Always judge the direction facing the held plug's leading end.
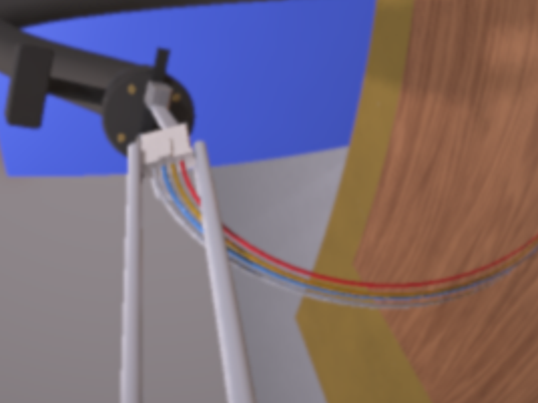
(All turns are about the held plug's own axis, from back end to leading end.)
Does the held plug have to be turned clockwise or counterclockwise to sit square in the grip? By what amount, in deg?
Counterclockwise, 17 deg
